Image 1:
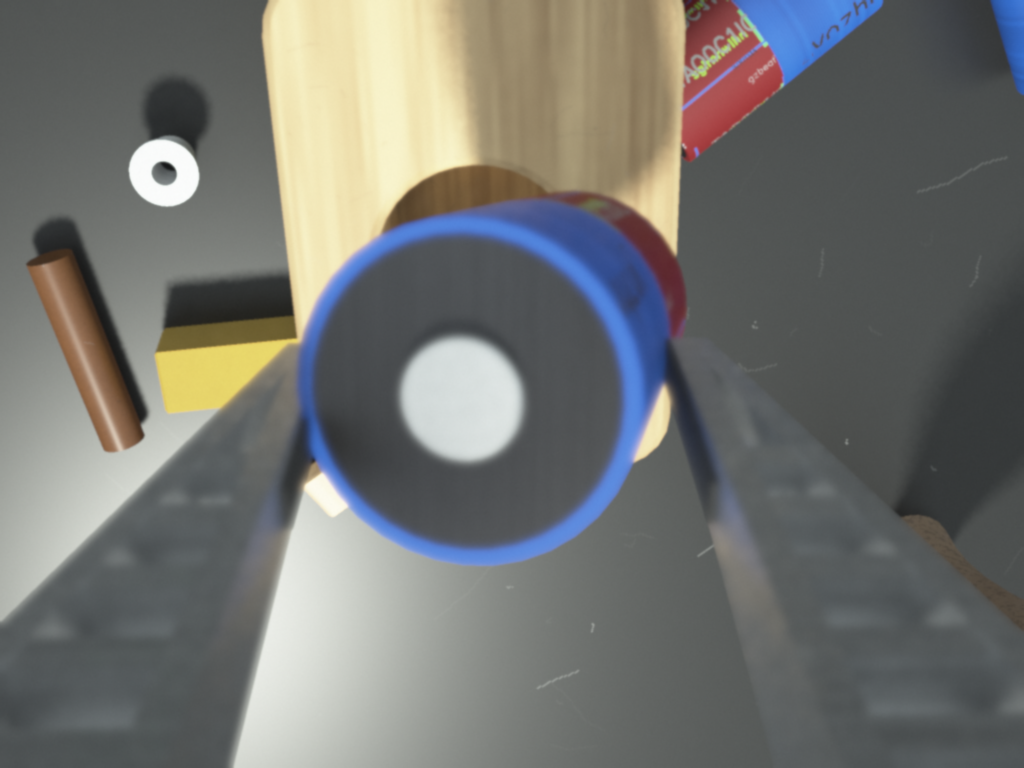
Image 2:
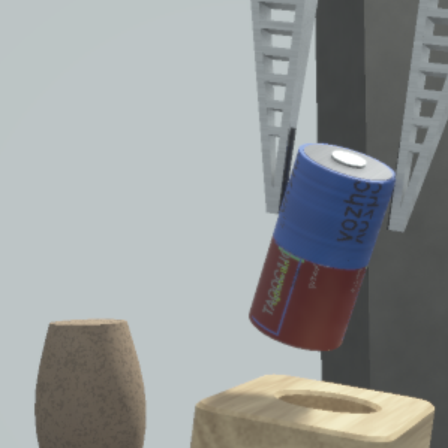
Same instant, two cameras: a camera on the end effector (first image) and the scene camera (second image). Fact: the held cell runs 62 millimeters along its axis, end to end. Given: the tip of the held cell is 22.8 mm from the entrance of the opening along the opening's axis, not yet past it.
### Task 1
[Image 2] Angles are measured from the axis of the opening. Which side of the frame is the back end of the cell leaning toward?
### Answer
Right
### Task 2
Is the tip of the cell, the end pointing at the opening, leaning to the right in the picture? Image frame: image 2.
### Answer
No
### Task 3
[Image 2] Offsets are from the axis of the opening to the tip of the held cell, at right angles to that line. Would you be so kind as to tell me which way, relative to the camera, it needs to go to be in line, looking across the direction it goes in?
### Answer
Toward the camera
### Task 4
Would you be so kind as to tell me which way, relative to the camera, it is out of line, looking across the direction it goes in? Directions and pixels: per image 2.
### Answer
Away from the camera
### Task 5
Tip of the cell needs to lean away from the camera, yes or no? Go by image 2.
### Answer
No
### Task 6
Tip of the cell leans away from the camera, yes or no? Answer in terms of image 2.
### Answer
Yes
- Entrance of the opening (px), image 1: x=477, y=268
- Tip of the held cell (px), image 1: x=572, y=305
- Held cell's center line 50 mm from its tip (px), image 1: x=491, y=373
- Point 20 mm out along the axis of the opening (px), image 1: x=475, y=311
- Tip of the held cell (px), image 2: x=295, y=328
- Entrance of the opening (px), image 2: x=327, y=401
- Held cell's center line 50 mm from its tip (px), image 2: x=338, y=193
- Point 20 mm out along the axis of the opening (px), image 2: x=335, y=343
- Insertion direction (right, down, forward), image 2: [-0.13, 0.99, 0.10]
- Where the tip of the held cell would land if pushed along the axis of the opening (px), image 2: x=286, y=394
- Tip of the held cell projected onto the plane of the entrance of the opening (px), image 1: x=563, y=257
